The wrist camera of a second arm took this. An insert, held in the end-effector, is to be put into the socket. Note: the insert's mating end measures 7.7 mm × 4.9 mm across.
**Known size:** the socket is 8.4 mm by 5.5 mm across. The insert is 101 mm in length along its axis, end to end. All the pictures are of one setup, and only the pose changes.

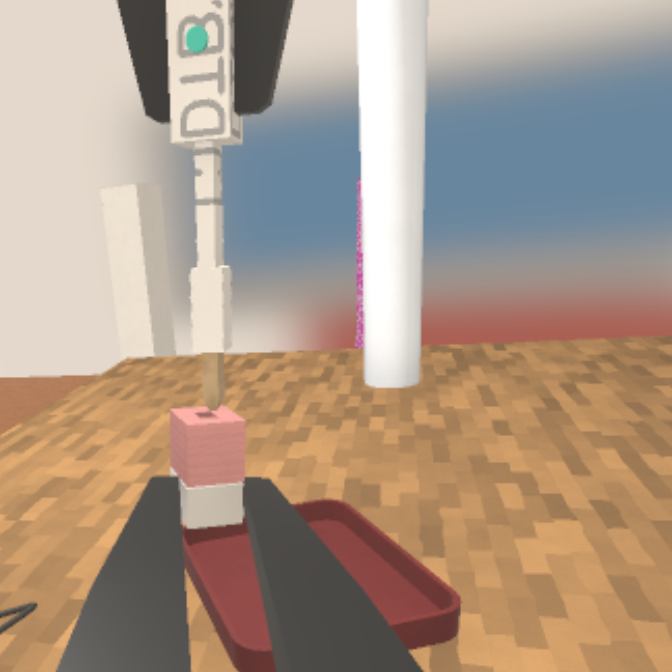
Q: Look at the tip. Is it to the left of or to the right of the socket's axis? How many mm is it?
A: 2.2 mm right

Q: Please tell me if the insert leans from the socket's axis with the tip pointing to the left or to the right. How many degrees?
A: 2° right

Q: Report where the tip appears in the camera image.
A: (213, 409)

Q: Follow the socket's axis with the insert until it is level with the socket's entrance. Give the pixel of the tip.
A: (213, 414)

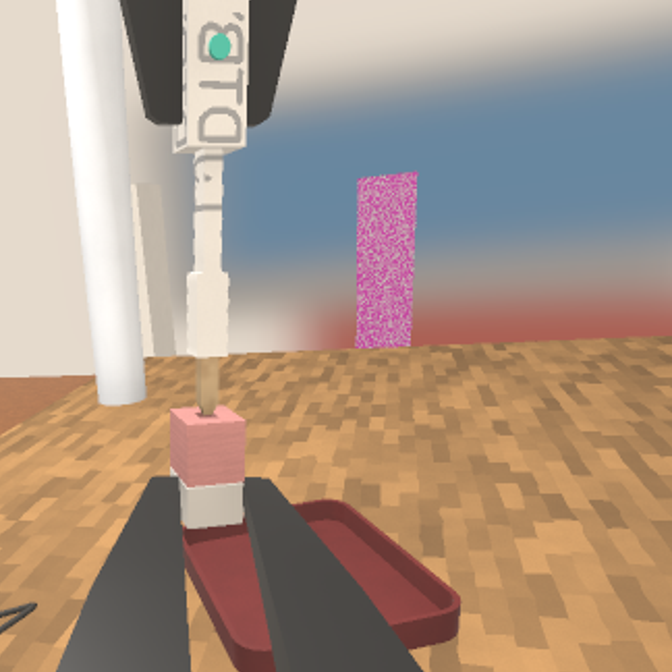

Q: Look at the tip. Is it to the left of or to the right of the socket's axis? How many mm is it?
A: 0.0 mm

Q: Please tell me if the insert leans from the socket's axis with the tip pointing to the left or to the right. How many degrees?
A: 0°

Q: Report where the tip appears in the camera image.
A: (206, 414)

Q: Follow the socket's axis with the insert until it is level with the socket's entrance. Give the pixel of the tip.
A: (206, 414)

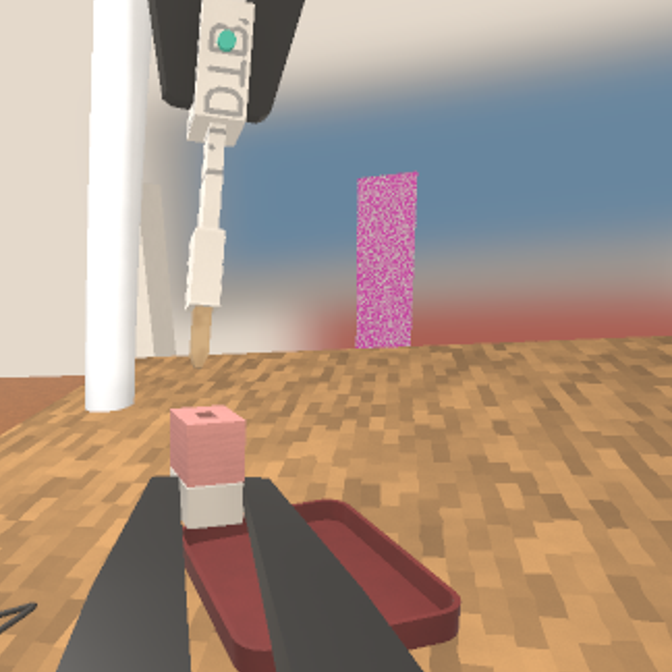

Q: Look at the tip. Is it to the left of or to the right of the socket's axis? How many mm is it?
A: 2.7 mm left

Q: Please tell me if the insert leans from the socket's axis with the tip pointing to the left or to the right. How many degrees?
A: 4° left

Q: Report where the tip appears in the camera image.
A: (197, 367)

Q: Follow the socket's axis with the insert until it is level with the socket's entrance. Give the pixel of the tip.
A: (197, 408)

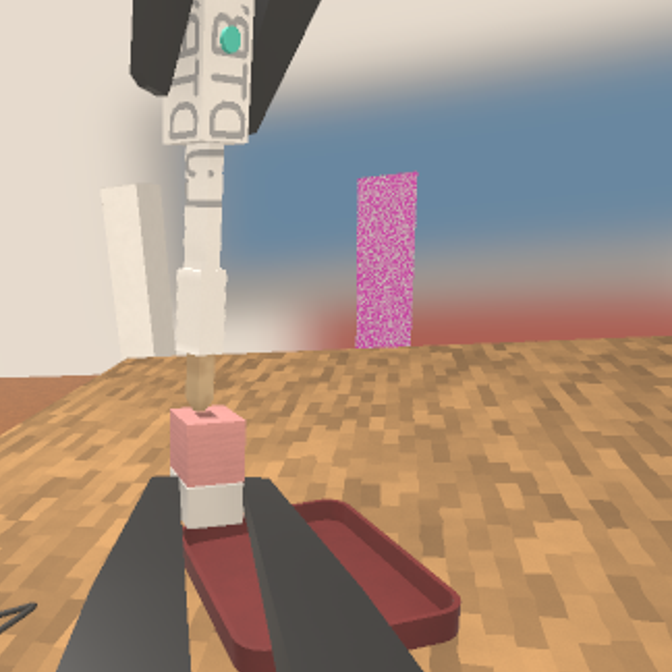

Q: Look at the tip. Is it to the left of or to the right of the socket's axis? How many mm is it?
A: 2.4 mm left

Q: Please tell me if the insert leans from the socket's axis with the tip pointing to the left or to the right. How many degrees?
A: 1° left

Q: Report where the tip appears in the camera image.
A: (198, 410)

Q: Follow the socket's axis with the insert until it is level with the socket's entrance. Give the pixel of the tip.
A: (198, 414)

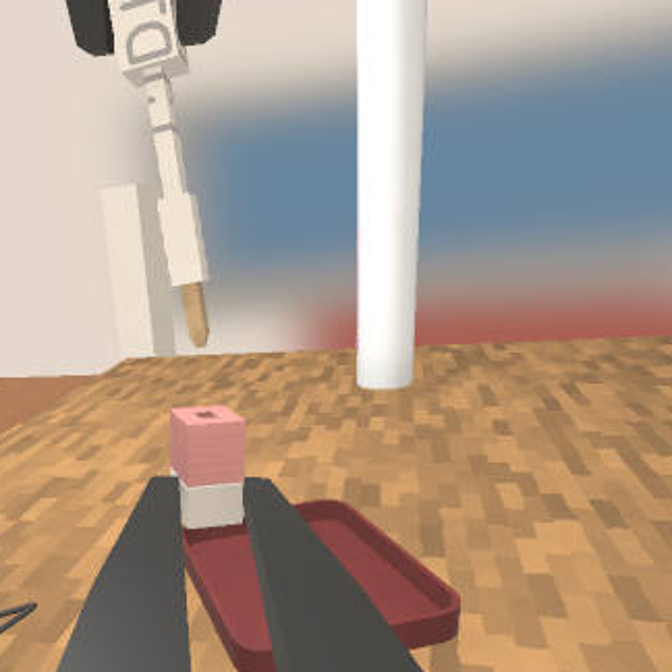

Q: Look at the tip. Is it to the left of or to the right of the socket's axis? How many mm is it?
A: 1.6 mm left

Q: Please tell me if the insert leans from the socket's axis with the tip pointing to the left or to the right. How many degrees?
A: 10° right

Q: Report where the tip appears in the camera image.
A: (201, 347)

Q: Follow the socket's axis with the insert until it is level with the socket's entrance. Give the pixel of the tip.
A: (200, 415)

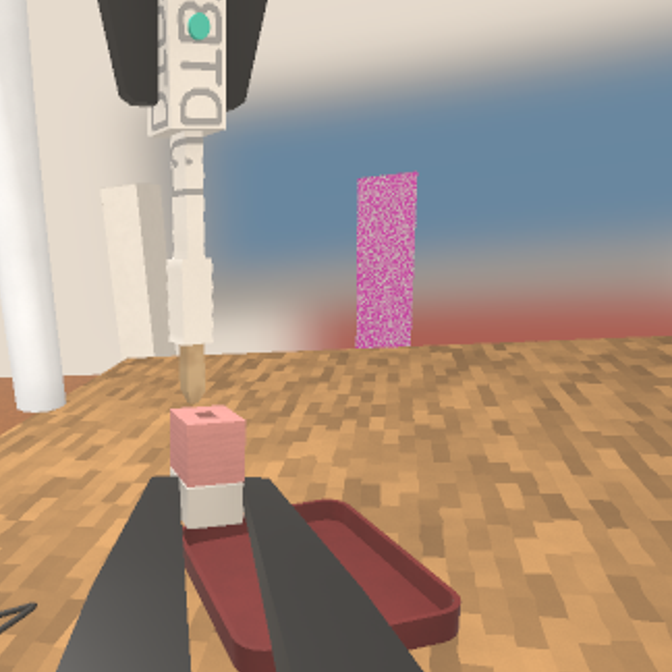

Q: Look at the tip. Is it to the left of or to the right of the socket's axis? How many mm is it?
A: 4.2 mm left

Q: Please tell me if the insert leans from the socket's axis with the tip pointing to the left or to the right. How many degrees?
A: 1° right

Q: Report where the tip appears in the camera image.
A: (192, 402)

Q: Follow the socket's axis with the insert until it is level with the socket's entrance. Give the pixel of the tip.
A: (192, 415)

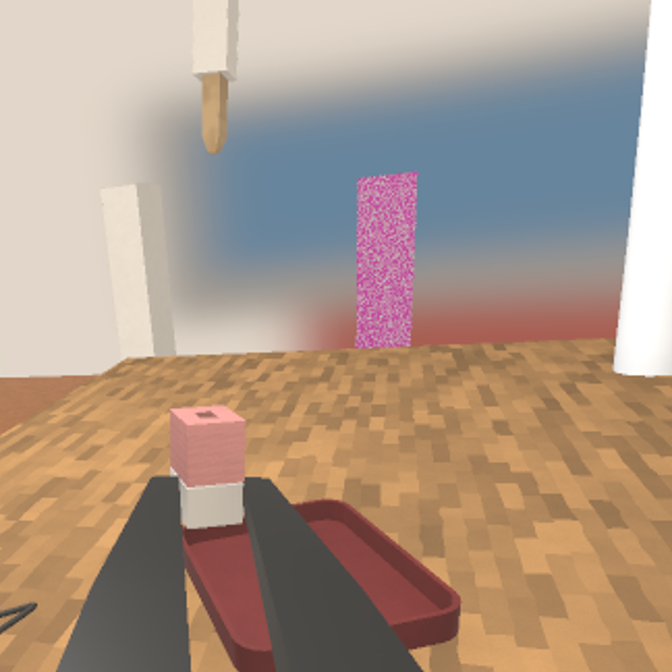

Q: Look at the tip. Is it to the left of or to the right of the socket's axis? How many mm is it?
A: 1.4 mm right

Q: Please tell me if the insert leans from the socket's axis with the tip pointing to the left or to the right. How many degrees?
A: 1° left

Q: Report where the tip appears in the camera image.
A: (213, 153)

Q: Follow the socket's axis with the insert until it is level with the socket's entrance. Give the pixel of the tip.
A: (211, 409)

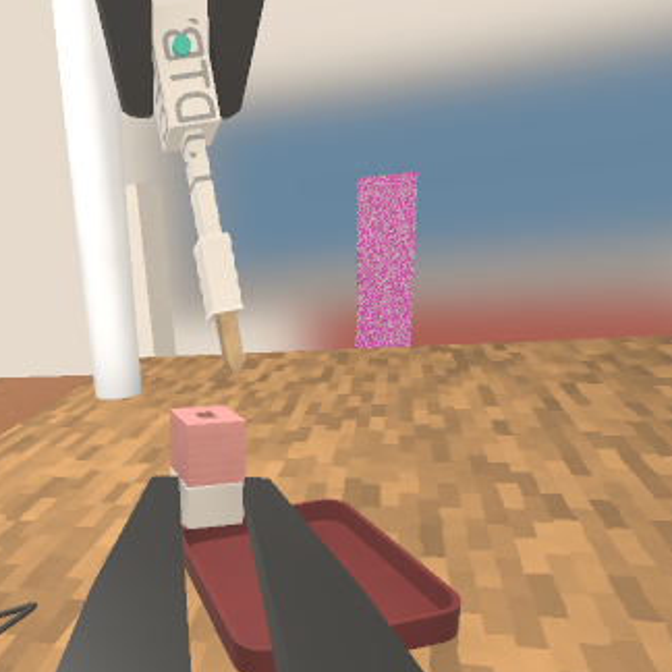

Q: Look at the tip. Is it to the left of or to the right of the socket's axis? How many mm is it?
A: 8.5 mm right

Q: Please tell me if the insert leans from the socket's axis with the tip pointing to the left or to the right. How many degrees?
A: 12° right

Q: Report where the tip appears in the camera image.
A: (235, 372)

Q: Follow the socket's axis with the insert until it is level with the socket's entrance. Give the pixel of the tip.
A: (235, 407)
